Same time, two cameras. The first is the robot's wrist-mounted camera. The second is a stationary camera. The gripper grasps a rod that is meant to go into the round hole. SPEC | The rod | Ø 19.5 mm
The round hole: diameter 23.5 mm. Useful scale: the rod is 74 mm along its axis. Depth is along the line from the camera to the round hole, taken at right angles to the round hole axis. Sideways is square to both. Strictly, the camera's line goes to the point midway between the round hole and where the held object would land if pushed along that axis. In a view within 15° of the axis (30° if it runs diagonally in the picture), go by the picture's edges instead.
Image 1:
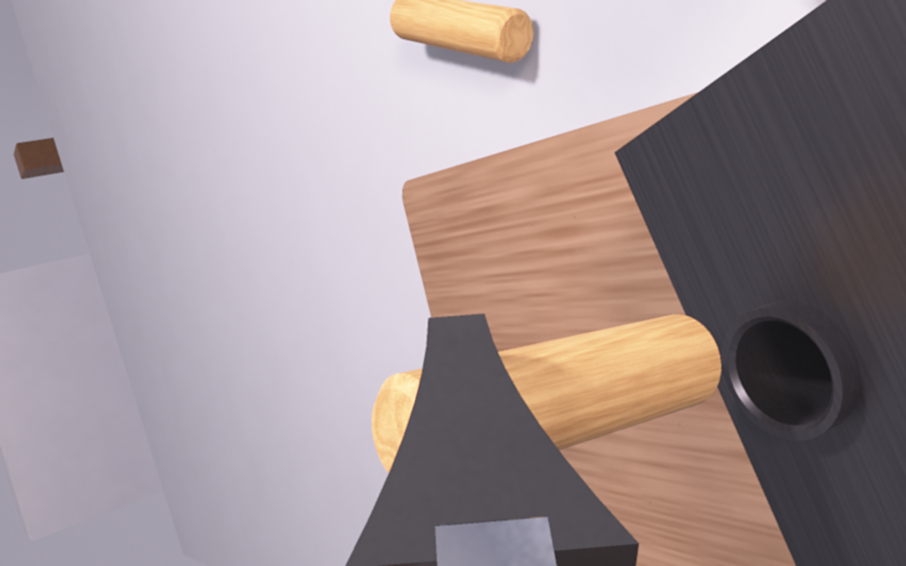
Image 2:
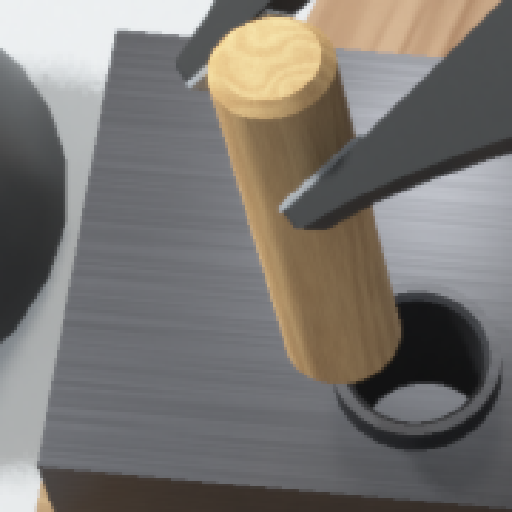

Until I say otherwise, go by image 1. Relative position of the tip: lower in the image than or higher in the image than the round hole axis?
higher
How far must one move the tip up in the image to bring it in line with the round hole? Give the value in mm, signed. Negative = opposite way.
-11.1
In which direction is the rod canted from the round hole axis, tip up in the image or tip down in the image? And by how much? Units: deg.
5.1 degrees down
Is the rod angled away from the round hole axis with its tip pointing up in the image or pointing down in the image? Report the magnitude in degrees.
5.1 degrees down
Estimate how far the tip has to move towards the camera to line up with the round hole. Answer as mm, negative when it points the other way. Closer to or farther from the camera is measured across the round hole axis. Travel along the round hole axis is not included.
+5.2
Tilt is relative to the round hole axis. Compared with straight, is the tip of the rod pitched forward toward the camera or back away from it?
The tip is pitched back away from the camera.
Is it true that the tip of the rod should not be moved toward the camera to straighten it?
No
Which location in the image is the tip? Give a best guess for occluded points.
(686, 358)
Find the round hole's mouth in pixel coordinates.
(778, 374)
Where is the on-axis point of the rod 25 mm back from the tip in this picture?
(607, 380)
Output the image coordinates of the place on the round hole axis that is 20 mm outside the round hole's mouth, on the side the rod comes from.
(717, 405)
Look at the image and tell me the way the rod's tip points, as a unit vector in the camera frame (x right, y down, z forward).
[0.77, -0.12, 0.62]
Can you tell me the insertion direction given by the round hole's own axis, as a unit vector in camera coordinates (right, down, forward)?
[0.81, -0.25, 0.53]
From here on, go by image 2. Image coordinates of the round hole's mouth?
(415, 357)
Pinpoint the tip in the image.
(344, 342)
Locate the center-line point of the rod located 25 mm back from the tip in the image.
(321, 254)
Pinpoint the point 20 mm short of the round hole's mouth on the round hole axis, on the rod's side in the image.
(410, 305)
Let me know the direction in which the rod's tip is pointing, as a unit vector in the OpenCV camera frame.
[0.07, 0.52, 0.85]
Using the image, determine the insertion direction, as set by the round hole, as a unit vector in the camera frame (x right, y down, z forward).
[-0.02, 0.40, 0.92]
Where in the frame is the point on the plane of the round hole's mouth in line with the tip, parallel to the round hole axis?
(351, 385)
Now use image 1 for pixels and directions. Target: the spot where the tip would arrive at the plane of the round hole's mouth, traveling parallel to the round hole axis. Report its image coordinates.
(736, 336)
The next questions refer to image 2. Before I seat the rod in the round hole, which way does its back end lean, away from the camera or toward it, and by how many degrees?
Away from the camera, by 8.7 degrees.
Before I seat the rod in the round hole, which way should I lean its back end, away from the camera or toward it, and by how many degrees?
Toward the camera, by 8.7 degrees.
